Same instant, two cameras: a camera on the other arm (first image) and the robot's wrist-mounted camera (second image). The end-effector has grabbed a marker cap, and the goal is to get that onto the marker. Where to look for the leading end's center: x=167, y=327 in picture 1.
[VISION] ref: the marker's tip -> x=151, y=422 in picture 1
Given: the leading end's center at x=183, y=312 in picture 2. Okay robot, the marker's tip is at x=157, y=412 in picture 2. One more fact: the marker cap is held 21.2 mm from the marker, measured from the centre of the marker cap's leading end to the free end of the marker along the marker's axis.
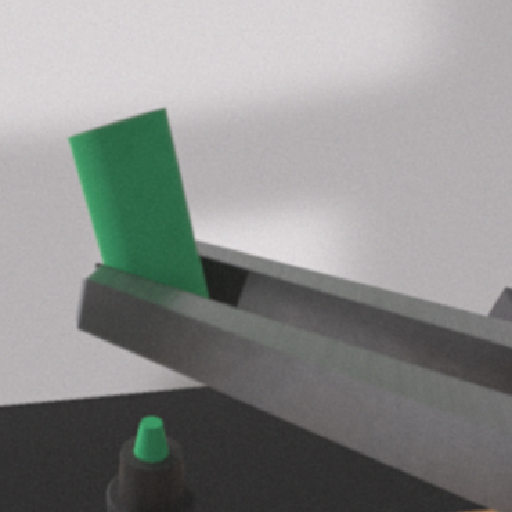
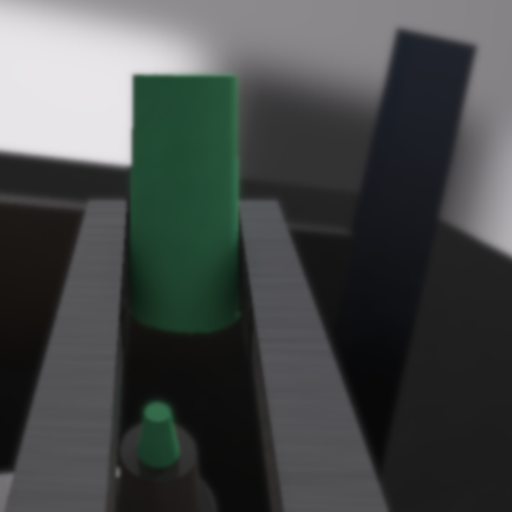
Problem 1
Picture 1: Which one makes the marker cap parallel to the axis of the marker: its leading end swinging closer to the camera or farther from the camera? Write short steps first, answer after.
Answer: If it were straight, the marker cap would be seen about 66° from end-on
It's seen about 72° from end-on
Its back end leans 72 - 66 = 6° farther from the camera, so its leading end points closer to the camera
Answer: Farther
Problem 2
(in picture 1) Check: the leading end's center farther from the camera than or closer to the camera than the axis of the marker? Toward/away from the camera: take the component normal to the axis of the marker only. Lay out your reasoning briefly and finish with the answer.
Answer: Picture 1: leading end at x=167, y=327, marker at x=151, y=422
Picture 2: leading end at x=183, y=312, marker at x=157, y=412
Let g be the gap along the axis, d the offset away from picture 1's camera, and s the offset to the right in picture 1
s ≈ 3.2 mm
In picture 1 it looks 19.9 mm out along the axis: 0.83 g + 0.56 d - 0.01 s = 19.9
In picture 2 it looks 4.8 mm across the axis (right is positive): 0.96 d + 0.28 s = 4.8
Solving: g = 21.3 mm, d = 4.1 mm
Answer: Farther
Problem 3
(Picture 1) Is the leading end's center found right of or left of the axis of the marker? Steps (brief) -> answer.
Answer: Leading end at x=167, y=327, marker at x=151, y=422
Gap along the axis ≈ 21.2 mm
Pushed straight on, it lands at x=166, y=412
Its miss has a component of 14.5 px right
Scale that way ≈ 4.49 px/mm
Offset = 14.5 / 4.49 = 3.2 mm
Answer: Right
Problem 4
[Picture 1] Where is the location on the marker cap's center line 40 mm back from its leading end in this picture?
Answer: x=117, y=129
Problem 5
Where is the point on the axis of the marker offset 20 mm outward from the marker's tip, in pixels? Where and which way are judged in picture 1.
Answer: x=152, y=340
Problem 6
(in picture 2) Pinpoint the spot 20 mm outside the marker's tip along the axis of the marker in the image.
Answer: x=156, y=311
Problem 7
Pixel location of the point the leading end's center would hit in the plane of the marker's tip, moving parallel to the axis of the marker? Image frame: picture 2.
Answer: x=184, y=420
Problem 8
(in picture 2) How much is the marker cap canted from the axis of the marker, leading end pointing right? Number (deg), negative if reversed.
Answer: -1
